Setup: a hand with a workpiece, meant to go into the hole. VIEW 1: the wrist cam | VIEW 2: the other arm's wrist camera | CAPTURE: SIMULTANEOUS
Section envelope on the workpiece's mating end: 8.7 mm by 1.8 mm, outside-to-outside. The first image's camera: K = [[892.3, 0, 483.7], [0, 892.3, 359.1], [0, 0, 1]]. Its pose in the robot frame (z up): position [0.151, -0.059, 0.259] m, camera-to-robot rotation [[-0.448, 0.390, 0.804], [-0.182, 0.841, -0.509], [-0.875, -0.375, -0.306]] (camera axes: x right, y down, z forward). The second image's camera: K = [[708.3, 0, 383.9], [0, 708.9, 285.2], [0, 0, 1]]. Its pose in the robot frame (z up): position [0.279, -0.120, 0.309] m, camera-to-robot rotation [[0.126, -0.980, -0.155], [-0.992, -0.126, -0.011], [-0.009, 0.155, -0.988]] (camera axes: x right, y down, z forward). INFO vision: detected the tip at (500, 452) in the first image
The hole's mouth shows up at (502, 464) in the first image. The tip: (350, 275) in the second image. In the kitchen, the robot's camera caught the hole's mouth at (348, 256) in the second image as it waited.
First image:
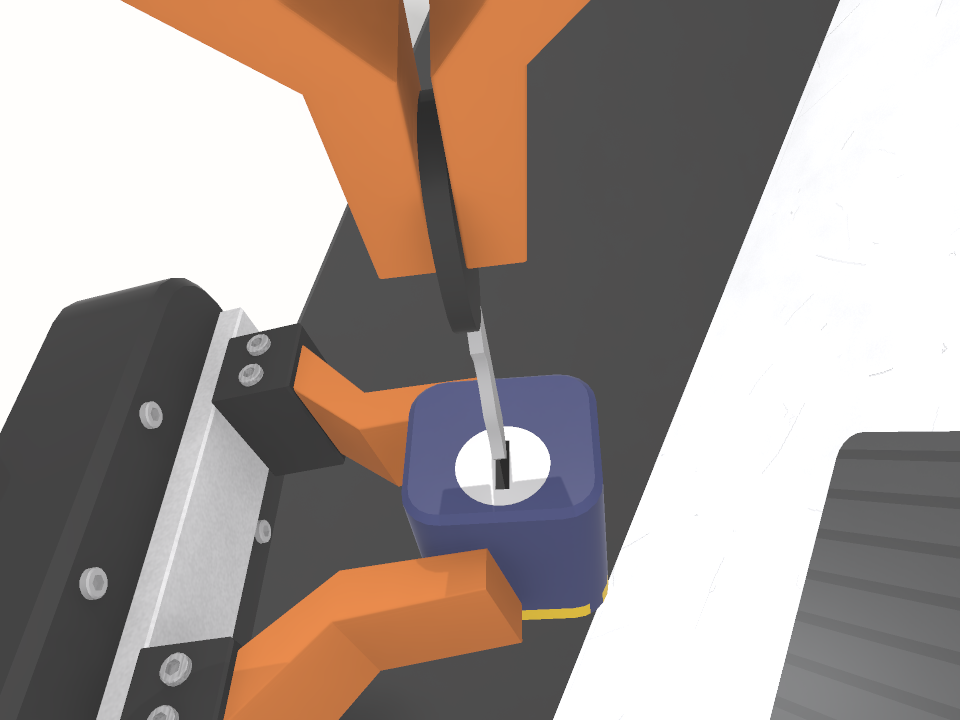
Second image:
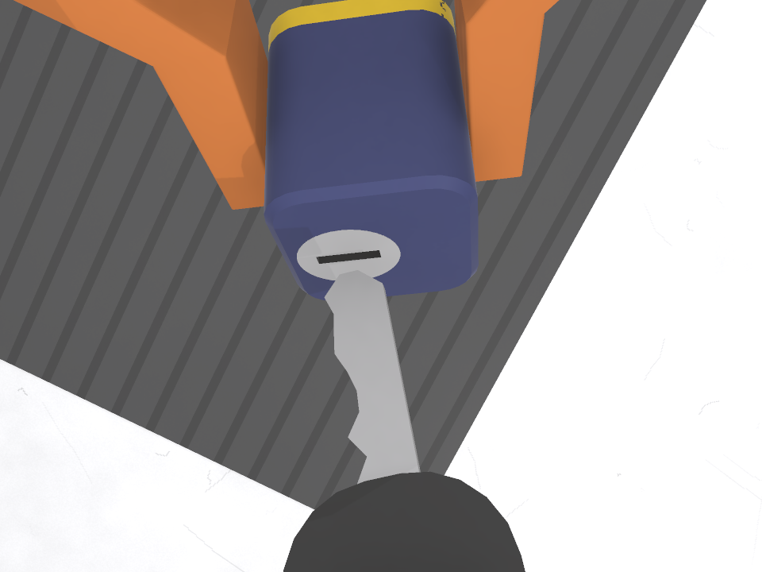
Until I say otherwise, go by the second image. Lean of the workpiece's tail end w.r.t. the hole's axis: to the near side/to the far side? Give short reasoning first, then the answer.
Tip at (350, 275)
30 mm back along its center line: (386, 488)
If it were straight, that would be at (358, 493)
The difference has a component of 2.1 px to the near side
At about 1.65 px/mm, that's 2.1 / 1.65 = 1.3 mm
Its tail end leans asin(1.3 / 30) = 2° that way, so its tip points to the far side
Final answer: Near side
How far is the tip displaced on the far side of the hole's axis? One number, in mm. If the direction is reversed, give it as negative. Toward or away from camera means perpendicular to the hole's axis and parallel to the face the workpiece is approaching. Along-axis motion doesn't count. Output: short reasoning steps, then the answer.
The second image: tip at (350, 275), hole at (348, 256)
The first image: tip at (500, 452), hole at (502, 464)
Let g be the gap along the axis, d the offset away from the second image's camera, and s the offset to the right in the second image
s ≈ 0.1 mm
In the second image it looks 2.6 mm out along the axis: 0.87 g + 0.49 d = 2.6
In the first image it looks 0.0 mm across the axis (right is positive): 0.95 d + 0.31 s = 0.0
Solving: g = 3.0 mm, d = 0.0 mm
Final answer: 0.0
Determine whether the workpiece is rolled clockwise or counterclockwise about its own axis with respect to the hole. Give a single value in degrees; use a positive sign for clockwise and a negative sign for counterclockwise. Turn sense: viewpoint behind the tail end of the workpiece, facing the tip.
-3
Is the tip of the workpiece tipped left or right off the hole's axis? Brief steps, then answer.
Tip at (350, 275)
30 mm back along its center line: (386, 488)
If it were straight, that would be at (358, 493)
The difference has a component of 28.1 px right
At about 8.29 px/mm, that's 28.1 / 8.29 = 3.4 mm
Its tail end leans asin(3.4 / 30) = 7° that way, so its tip points left
Final answer: Left
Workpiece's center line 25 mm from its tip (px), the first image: (474, 325)
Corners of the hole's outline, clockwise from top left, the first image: (495, 441), (509, 440), (509, 489), (495, 489)
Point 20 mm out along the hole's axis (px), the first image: (486, 380)
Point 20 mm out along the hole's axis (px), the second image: (353, 391)
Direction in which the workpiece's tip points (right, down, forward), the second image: [-0.17, -0.86, 0.48]
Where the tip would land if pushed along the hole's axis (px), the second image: (349, 256)
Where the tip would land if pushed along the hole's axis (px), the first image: (502, 464)
